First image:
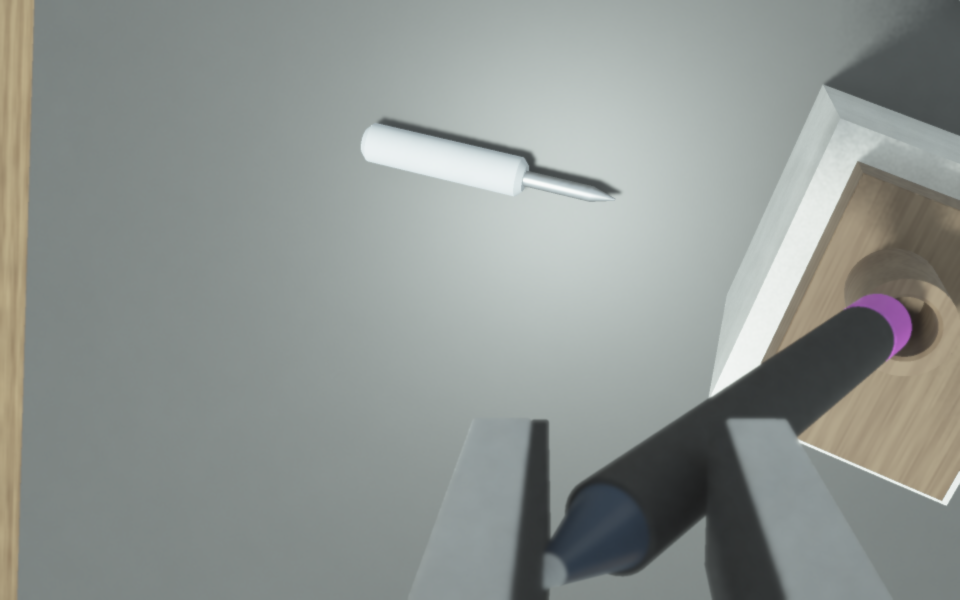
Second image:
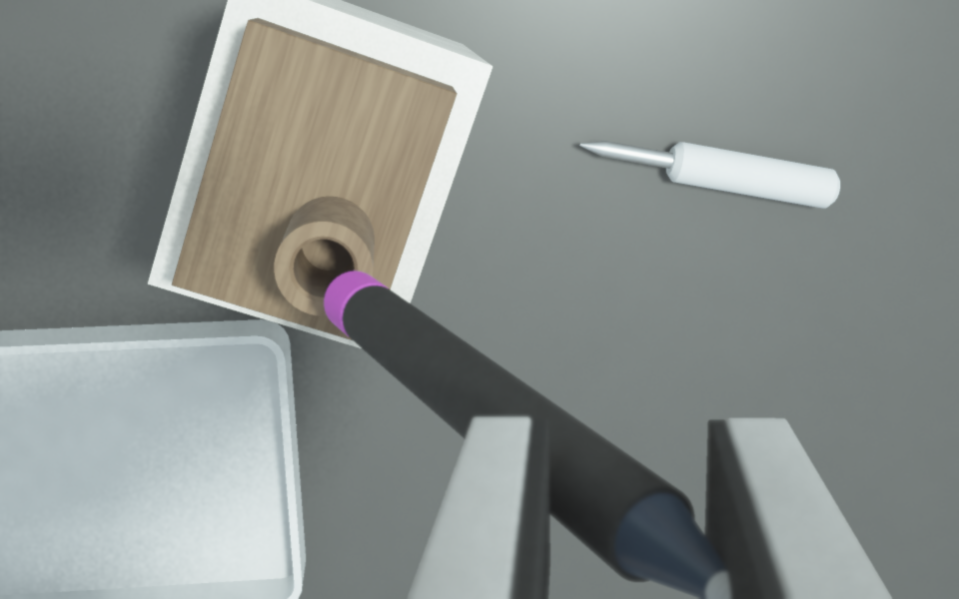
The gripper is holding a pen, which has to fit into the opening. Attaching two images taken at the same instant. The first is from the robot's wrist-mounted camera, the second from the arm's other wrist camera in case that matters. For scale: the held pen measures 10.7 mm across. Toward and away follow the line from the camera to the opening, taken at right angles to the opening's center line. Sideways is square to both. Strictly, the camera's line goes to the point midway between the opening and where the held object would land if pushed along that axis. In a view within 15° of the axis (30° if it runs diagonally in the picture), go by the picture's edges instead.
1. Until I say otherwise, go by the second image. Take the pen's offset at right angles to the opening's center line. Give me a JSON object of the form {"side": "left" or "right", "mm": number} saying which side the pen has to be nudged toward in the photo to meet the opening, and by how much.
{"side": "left", "mm": 5.8}
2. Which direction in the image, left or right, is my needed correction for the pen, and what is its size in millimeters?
Left, 5.8 mm
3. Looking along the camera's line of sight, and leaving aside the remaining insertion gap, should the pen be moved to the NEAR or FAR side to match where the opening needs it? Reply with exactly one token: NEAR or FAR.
NEAR
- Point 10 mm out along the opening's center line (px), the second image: (320, 283)
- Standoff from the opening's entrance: 9.0 mm
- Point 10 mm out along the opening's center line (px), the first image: (911, 345)
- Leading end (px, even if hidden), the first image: (880, 323)
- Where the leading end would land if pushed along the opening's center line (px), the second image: (352, 285)
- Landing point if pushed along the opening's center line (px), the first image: (876, 308)
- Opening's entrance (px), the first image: (905, 328)
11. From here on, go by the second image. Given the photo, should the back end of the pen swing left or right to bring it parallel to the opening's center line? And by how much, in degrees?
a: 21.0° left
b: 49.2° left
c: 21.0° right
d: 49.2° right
a
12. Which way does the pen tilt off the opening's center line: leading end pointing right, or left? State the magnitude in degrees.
21.0° left
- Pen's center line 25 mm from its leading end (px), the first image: (830, 360)
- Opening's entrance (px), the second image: (323, 269)
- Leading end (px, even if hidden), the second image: (351, 298)
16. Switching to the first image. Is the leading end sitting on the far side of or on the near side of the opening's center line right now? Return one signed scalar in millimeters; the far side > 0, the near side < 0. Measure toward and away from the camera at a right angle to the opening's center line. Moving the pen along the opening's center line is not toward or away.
-5.0
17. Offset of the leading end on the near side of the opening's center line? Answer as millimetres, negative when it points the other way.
+5.0
